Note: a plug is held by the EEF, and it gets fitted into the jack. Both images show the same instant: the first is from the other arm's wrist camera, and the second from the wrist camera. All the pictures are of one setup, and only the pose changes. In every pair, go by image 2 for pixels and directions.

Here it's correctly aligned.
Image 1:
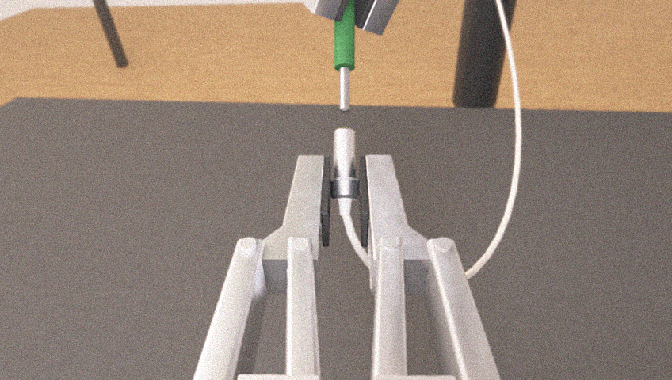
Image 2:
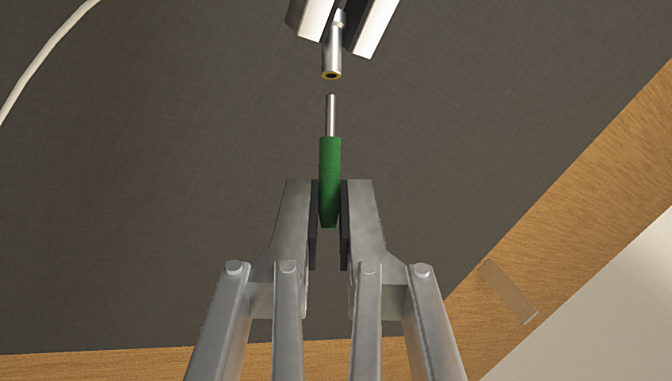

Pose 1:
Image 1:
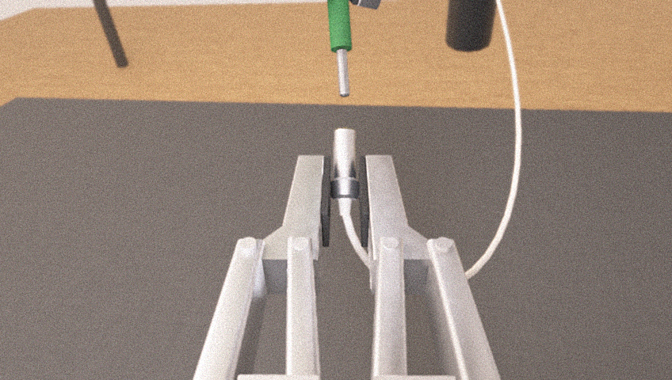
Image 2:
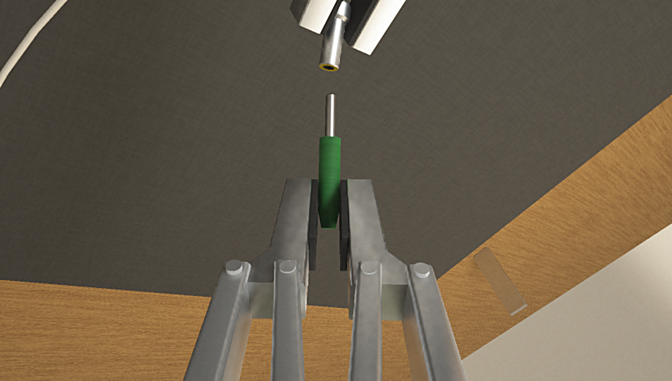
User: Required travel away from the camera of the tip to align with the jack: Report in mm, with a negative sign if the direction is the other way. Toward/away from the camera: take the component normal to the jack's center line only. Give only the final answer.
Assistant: 4.4
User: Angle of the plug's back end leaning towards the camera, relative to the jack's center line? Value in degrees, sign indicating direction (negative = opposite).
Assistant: 5
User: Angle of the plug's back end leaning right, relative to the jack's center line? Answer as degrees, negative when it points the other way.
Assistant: 7
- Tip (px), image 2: x=330, y=94
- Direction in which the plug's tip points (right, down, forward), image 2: [0.02, -0.99, 0.13]
